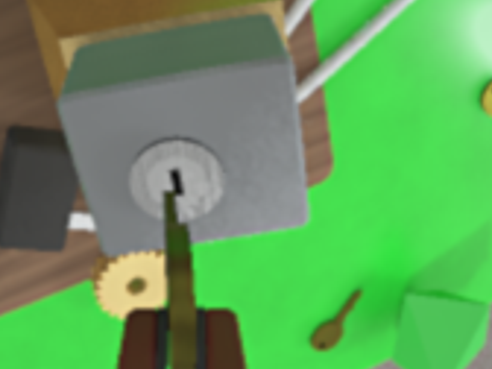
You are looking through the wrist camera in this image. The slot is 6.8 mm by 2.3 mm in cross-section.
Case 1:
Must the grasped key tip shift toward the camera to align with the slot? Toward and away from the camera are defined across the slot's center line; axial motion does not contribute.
No

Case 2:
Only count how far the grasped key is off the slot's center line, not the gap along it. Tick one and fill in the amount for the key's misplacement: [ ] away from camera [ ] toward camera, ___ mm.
Toward camera, 9.4 mm

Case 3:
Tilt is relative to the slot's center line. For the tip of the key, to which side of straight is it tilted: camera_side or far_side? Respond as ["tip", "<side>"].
["tip", "far_side"]

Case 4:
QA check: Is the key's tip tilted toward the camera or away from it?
The tip is tilted 9° away from the camera.

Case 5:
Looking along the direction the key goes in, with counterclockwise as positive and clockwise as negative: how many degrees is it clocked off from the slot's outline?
-10°
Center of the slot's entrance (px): (176, 182)
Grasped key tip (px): (168, 200)
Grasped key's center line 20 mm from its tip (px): (174, 256)
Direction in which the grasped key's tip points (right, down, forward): [-0.06, -0.43, 0.90]
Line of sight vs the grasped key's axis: 25°
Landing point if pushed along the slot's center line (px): (168, 143)
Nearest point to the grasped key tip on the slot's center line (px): (178, 242)
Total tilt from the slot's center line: 9°
